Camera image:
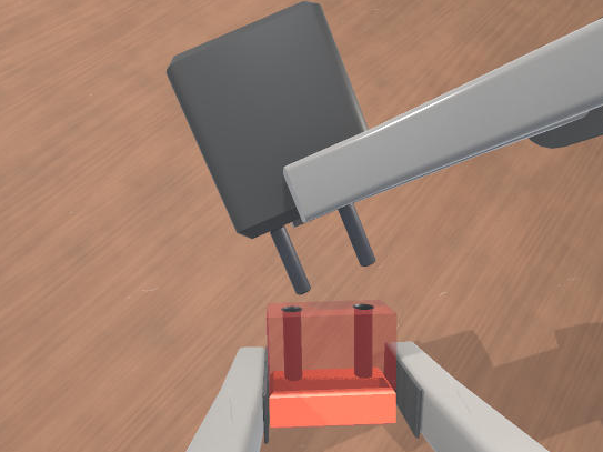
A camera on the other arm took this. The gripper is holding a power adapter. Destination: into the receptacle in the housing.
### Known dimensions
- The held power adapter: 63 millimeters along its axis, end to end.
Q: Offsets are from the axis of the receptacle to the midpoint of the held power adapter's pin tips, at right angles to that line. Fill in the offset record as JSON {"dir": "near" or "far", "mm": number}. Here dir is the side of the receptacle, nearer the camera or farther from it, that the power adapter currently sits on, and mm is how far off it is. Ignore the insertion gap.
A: {"dir": "far", "mm": 3.0}
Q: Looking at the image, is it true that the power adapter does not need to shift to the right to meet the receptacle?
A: Yes
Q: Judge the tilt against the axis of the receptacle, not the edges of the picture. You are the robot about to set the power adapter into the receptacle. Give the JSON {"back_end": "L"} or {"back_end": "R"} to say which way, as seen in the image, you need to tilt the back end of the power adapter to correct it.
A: {"back_end": "R"}
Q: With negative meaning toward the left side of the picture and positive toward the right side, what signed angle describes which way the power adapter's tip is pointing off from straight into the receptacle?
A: +21°
